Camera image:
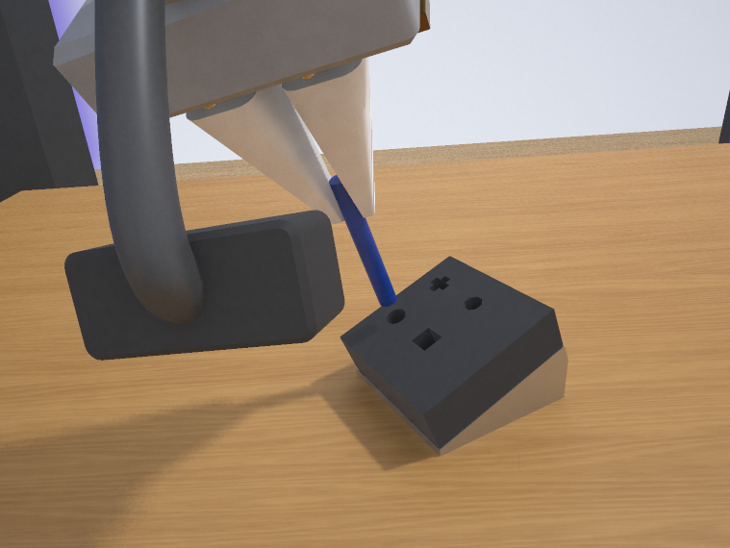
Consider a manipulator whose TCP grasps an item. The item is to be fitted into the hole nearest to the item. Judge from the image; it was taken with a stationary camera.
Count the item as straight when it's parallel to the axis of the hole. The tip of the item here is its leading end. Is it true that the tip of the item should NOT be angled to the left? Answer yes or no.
yes
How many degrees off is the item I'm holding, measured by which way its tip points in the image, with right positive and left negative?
-3°
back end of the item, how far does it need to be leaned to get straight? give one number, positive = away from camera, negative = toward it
+2°
